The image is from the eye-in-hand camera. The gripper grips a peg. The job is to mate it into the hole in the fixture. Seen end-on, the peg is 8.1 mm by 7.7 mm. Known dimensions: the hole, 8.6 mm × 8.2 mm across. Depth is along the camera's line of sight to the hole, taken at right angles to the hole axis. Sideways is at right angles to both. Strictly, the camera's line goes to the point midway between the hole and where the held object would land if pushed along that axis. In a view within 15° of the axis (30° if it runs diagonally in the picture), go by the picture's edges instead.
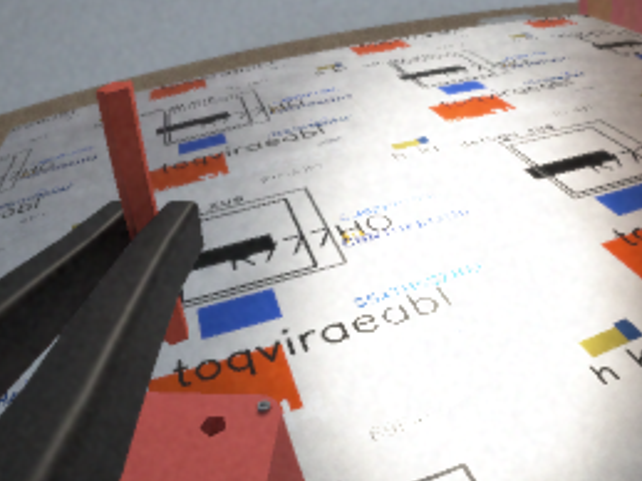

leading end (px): (175, 335)
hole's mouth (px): (213, 425)
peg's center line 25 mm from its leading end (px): (152, 255)
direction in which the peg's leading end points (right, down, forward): [-0.02, 0.85, 0.53]
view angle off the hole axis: 44 degrees
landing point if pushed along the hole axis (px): (213, 425)
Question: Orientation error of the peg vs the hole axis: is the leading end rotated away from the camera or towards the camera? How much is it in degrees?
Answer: 2 degrees away
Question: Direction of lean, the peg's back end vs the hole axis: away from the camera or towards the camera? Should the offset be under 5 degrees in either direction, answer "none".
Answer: none
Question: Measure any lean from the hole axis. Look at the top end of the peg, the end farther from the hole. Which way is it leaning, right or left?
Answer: Right
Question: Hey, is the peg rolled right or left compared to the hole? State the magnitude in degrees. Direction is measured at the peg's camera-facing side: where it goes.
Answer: Hard to tell from this view: somewhere between 20 degrees left and 10 degrees right. I'd look again from closer, or from another side.
